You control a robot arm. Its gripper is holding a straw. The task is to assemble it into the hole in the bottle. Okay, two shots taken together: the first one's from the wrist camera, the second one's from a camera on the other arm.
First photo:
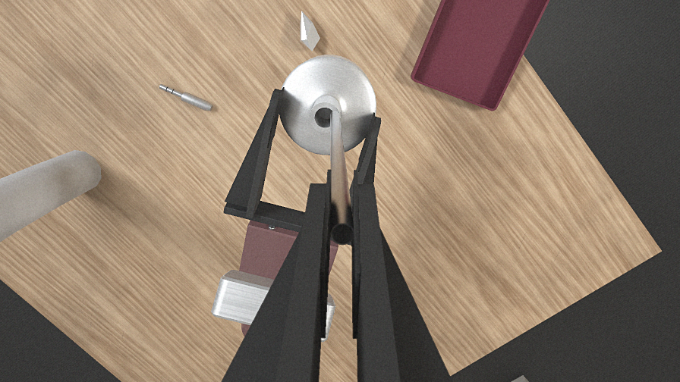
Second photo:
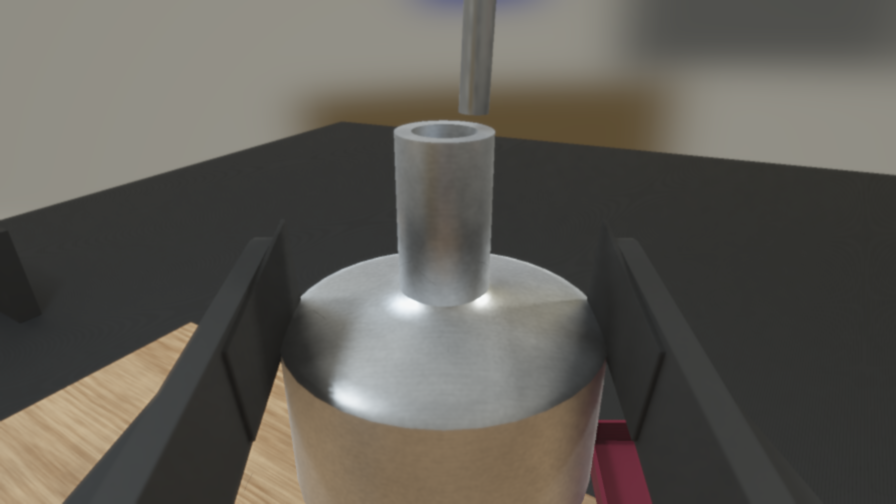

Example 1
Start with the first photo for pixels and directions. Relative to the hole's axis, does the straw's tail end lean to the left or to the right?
right
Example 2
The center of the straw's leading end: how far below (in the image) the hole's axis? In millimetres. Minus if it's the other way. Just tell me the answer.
-1.8
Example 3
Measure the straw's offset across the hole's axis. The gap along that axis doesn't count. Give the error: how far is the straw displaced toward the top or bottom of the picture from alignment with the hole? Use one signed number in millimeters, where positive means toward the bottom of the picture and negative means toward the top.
-1.8 mm
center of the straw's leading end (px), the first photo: [334, 115]
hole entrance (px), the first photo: [324, 117]
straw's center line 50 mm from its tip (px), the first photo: [336, 133]
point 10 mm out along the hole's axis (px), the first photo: [324, 120]
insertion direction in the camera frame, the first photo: [0.01, -0.34, 0.94]
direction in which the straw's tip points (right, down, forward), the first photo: [-0.02, -0.34, 0.94]
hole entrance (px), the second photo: [444, 130]
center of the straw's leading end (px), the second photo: [473, 112]
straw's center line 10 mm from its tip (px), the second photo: [476, 54]
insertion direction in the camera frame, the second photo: [0.00, 0.91, 0.41]
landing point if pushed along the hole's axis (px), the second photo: [473, 126]
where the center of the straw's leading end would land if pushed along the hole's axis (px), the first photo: [335, 114]
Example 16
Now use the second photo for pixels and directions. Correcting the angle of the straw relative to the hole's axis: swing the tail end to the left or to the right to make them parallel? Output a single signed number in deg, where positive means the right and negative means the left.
-2
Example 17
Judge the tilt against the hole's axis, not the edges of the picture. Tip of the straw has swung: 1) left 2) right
1
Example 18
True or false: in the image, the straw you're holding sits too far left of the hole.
False
